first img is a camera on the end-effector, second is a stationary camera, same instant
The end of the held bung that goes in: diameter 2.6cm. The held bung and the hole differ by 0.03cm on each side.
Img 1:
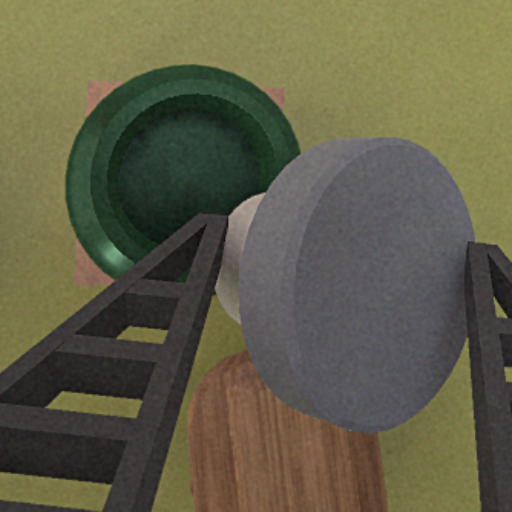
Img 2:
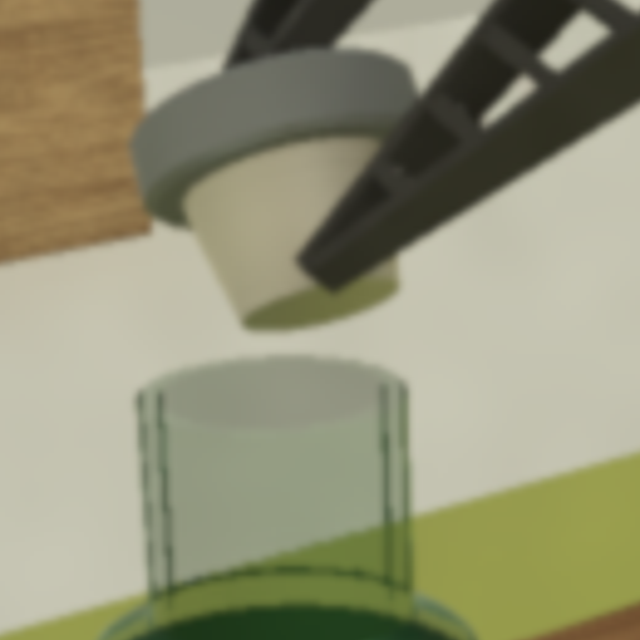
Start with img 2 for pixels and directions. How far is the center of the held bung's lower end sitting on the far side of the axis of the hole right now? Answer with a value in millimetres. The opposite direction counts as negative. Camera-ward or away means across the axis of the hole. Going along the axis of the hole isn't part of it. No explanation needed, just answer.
+16
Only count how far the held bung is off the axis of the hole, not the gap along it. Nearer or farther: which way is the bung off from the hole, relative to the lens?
Farther
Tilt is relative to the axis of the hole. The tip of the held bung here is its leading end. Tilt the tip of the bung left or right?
Left
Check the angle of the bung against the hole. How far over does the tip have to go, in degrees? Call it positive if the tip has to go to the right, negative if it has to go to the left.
-11°
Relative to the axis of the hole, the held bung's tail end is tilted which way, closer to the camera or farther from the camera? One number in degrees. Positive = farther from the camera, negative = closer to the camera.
+29
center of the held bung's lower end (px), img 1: [267, 259]
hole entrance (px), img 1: [194, 176]
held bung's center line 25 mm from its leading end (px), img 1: [388, 278]
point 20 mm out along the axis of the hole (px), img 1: [198, 173]
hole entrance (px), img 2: [270, 392]
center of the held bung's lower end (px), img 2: [320, 306]
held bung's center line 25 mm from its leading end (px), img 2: [271, 117]
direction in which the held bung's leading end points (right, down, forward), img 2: [0.21, 0.94, -0.26]
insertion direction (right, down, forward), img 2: [0.07, 0.96, 0.26]
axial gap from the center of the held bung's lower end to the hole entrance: 6 mm
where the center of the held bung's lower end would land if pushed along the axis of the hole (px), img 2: [322, 353]
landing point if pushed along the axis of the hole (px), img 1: [262, 255]
